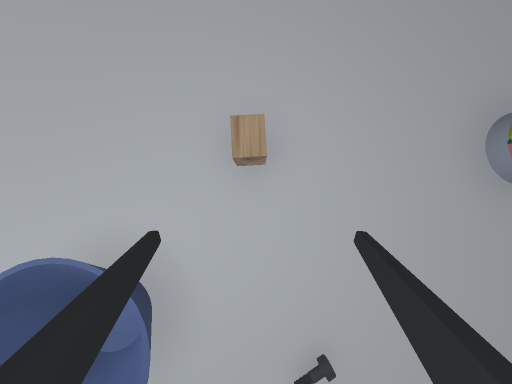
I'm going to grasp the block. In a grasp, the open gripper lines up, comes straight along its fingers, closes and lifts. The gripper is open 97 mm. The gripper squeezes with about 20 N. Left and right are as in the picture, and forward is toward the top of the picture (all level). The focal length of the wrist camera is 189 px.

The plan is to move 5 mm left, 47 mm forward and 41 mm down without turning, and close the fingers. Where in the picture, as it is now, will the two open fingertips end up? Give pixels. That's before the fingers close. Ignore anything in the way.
(183, 161) and (317, 160)

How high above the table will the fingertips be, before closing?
30 mm

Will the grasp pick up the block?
No.

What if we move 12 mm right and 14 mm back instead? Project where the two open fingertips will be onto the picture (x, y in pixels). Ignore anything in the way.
(183, 265) and (380, 265)

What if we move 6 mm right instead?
(172, 235) and (367, 236)

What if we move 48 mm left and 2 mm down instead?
(67, 234) and (257, 235)

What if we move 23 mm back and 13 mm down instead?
(170, 274) and (344, 274)

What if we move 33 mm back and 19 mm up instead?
(132, 328) and (382, 330)

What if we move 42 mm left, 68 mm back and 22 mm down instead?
(106, 343) and (268, 344)

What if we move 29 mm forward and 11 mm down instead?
(171, 180) and (343, 180)
